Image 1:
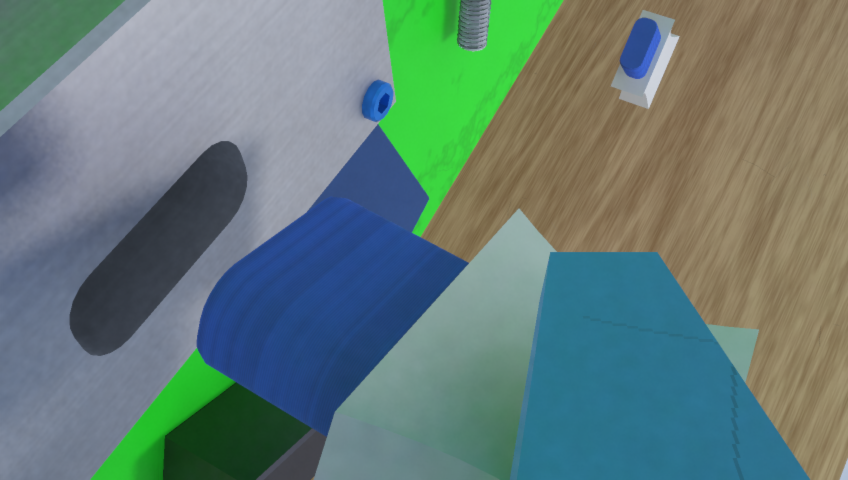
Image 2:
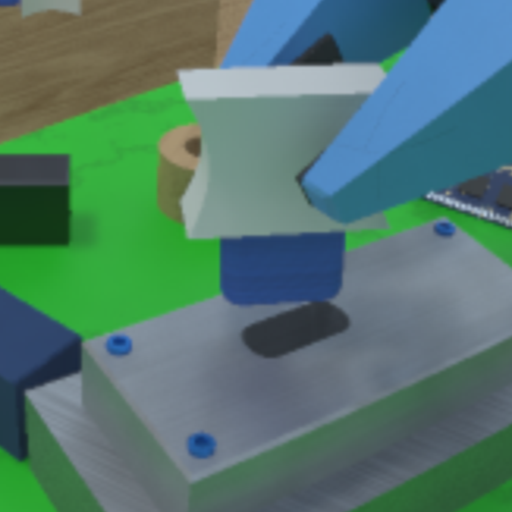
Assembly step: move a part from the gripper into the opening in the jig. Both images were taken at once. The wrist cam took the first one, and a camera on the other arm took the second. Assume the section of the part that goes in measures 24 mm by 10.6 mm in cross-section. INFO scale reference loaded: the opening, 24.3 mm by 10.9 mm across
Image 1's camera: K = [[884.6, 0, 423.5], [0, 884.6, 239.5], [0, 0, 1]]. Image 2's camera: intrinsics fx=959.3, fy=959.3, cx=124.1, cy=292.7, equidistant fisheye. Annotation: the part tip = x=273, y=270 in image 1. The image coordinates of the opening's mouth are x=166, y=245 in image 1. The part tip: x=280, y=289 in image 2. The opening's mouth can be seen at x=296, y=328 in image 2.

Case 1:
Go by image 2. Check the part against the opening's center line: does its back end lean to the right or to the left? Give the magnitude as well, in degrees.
5° left

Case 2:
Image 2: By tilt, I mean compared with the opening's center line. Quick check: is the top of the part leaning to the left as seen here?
Yes.

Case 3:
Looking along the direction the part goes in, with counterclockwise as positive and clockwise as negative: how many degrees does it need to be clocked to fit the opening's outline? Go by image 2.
27°

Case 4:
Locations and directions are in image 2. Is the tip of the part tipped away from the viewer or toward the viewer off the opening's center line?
toward

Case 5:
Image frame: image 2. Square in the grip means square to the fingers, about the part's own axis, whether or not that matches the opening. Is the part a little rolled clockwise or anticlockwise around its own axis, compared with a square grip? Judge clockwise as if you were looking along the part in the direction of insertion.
clockwise
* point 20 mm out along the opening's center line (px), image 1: x=338, y=332
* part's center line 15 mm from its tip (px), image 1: x=406, y=345
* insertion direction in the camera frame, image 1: [-0.86, -0.38, 0.34]
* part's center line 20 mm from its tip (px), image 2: x=284, y=198
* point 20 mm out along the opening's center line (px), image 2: x=310, y=248
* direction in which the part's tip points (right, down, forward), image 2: [0.05, 0.85, 0.52]
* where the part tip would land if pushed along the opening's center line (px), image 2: x=274, y=326
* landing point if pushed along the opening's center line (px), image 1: x=198, y=233

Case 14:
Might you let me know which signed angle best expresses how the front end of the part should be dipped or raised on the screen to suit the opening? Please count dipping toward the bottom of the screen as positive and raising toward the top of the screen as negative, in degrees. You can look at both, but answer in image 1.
+3°

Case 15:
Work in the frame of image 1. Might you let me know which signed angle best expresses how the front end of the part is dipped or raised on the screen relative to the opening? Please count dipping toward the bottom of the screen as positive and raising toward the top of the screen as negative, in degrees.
-3°
